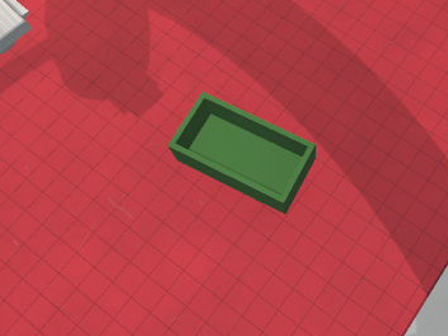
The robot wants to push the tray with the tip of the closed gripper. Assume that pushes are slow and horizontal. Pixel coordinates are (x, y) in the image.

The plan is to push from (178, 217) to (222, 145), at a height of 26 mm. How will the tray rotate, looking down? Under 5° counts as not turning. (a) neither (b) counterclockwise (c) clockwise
c
